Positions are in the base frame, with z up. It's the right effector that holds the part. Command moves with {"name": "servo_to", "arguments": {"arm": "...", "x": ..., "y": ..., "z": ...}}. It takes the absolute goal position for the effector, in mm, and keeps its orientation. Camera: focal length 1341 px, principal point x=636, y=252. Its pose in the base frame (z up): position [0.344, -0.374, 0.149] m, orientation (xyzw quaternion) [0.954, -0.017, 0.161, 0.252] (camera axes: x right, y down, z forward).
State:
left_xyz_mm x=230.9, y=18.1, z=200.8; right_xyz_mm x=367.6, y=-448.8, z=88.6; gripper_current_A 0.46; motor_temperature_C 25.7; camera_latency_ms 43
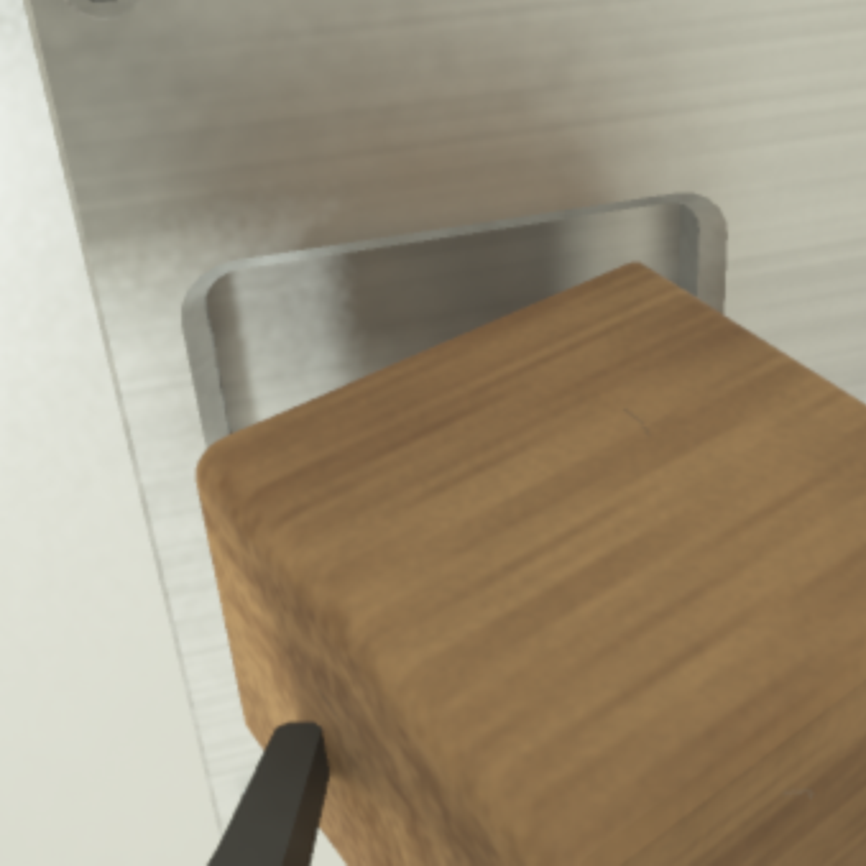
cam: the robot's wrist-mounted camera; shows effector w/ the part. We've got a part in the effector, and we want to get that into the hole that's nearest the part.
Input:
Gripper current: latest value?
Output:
0.46 A
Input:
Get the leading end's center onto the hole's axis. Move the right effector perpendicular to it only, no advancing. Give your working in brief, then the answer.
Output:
Now at x=367.6, y=-448.8, z=88.6
Move by x=4.5, y=1.9, z=0.0
x: 367.6 + 4.5 = 372.1
y: -448.8 + 1.9 = -446.9
z: 88.6 + 0.0 = 88.6
=> {"name": "servo_to", "arguments": {"arm": "right", "x": 372.1, "y": -446.9, "z": 88.6}}
